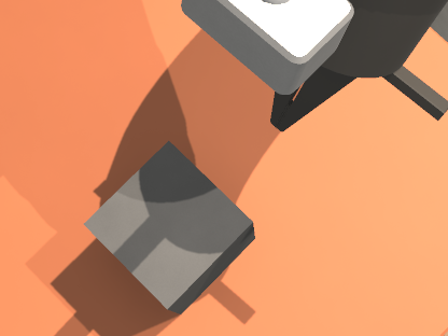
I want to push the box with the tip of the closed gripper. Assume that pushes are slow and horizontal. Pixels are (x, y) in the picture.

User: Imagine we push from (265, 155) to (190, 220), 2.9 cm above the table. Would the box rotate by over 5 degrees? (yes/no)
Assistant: no
